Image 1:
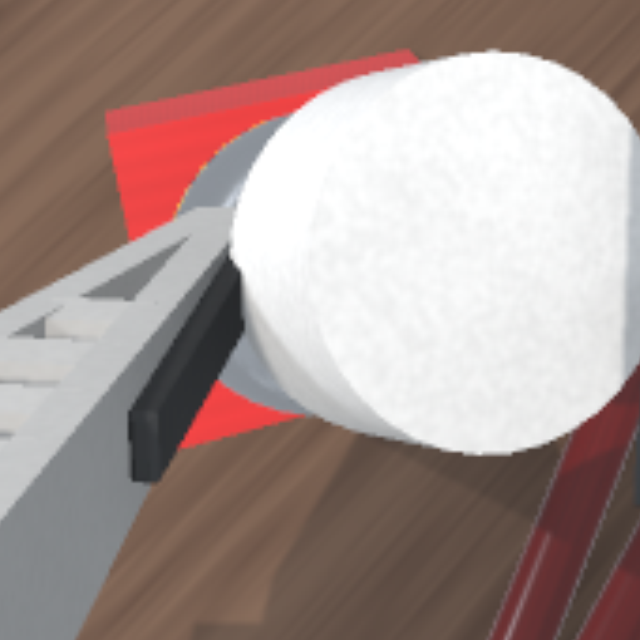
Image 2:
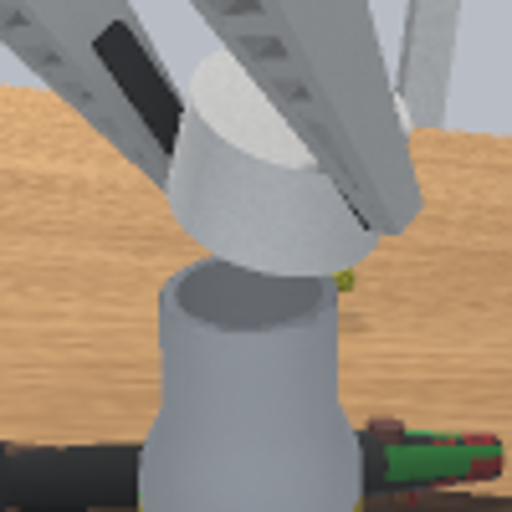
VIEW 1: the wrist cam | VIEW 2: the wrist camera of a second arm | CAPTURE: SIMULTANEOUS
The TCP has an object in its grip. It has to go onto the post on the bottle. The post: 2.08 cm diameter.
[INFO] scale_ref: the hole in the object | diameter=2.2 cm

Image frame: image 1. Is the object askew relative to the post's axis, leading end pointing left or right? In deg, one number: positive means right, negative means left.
-17
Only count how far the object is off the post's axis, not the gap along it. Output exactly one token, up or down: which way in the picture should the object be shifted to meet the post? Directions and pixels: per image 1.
down
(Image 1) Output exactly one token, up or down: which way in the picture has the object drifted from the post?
up
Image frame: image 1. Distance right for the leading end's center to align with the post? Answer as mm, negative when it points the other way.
-2.7
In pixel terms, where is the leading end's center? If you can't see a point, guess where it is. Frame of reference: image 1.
(408, 250)
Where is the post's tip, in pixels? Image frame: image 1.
(352, 268)
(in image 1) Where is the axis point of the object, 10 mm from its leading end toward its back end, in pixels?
(472, 249)
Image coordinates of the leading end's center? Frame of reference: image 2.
(274, 206)
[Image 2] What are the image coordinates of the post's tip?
(249, 290)
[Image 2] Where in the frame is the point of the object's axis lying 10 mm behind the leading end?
(293, 134)
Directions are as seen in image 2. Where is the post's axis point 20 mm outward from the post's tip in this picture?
(247, 129)
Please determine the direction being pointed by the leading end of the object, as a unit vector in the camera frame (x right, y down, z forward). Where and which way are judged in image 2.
[-0.24, 0.87, 0.43]
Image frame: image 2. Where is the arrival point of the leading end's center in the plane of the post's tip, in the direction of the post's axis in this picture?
(275, 293)
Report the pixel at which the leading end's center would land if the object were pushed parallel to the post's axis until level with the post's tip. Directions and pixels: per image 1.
(389, 247)
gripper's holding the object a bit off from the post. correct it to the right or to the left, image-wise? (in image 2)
to the left
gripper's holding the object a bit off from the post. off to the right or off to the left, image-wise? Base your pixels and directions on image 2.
to the right
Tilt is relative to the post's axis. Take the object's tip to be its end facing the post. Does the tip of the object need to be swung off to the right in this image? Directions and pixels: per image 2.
Yes.
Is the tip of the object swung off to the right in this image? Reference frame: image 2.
No.
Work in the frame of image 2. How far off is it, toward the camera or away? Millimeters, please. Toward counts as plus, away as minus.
+0.9 mm
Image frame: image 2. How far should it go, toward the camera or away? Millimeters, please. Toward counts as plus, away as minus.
-0.9 mm
